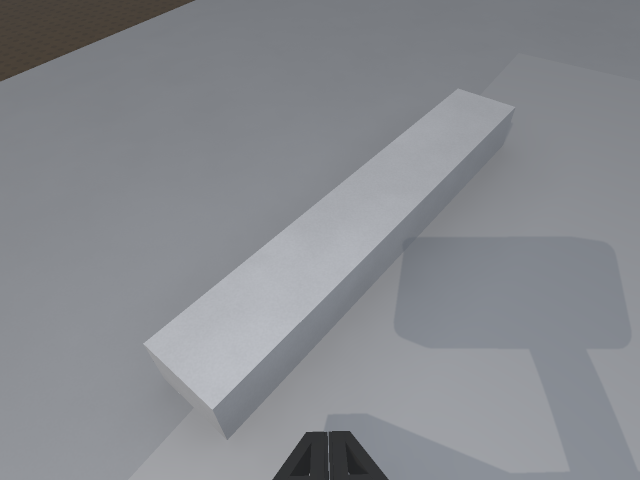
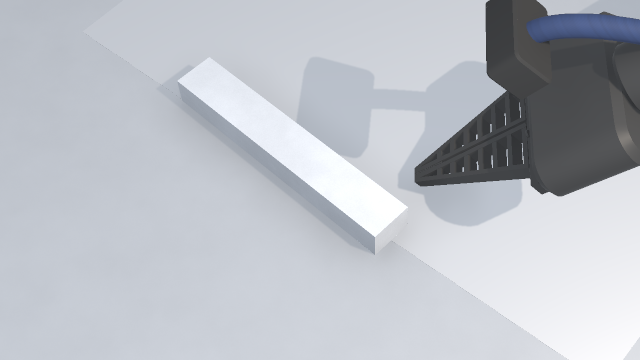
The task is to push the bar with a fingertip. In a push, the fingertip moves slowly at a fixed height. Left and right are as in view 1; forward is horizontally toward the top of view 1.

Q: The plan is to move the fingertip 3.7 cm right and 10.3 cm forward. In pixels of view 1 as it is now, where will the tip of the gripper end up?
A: (409, 197)

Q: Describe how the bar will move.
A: It slides along with almost no turn.
